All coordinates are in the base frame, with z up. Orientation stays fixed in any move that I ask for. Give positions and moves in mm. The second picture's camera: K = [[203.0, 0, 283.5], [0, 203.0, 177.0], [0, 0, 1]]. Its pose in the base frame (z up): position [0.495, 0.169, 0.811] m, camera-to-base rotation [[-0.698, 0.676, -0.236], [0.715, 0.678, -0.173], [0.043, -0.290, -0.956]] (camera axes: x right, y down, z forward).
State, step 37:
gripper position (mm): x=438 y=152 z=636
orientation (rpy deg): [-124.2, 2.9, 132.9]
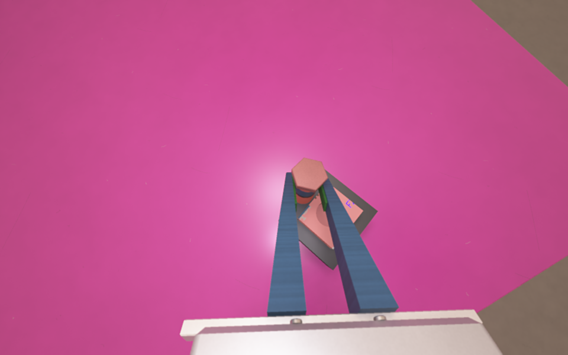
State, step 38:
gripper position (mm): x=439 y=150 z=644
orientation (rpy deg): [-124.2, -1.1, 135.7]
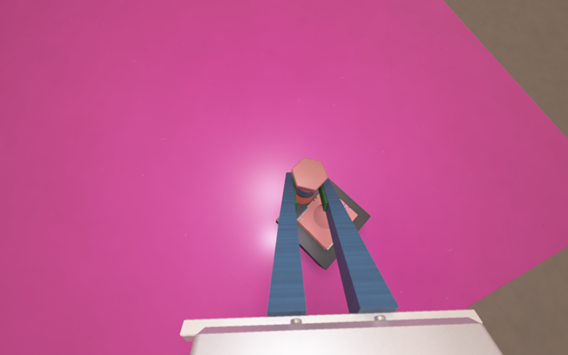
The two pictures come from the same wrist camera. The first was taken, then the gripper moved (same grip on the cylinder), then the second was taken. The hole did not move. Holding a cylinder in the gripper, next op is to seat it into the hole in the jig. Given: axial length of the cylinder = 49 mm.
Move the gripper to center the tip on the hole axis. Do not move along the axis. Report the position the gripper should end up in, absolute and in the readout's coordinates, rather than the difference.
x=437 y=180 z=644

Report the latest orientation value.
[-124.2, -1.1, 135.7]

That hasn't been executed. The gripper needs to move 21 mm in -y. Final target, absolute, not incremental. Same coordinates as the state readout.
x=439 y=129 z=644
